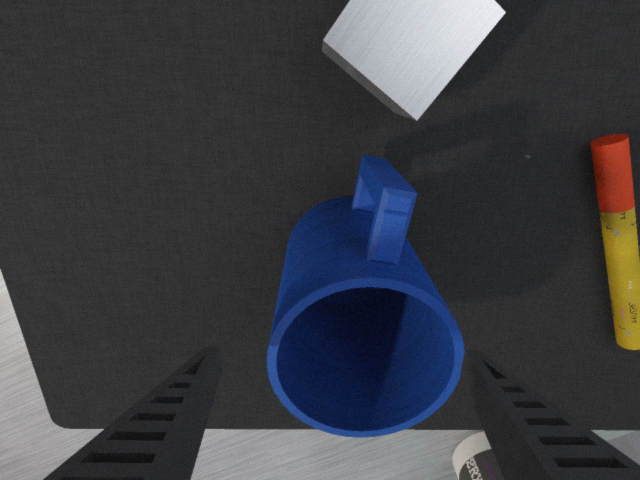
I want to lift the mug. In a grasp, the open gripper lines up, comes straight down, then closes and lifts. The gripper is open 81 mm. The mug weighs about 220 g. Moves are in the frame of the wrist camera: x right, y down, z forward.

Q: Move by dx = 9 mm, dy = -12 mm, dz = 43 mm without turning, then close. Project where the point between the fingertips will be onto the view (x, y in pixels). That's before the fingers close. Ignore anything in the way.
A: (356, 303)

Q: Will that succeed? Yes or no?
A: Yes

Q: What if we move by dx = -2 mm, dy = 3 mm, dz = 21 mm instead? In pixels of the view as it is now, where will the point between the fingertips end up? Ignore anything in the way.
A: (333, 351)

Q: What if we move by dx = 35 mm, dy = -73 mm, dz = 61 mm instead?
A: (404, 174)

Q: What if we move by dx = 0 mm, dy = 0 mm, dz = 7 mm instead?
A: (341, 354)

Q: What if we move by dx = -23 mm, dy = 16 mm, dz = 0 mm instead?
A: (274, 409)

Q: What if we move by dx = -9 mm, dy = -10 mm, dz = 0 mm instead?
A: (315, 330)

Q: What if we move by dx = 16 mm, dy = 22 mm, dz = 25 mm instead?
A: (379, 394)

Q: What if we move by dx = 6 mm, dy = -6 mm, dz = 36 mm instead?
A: (351, 319)
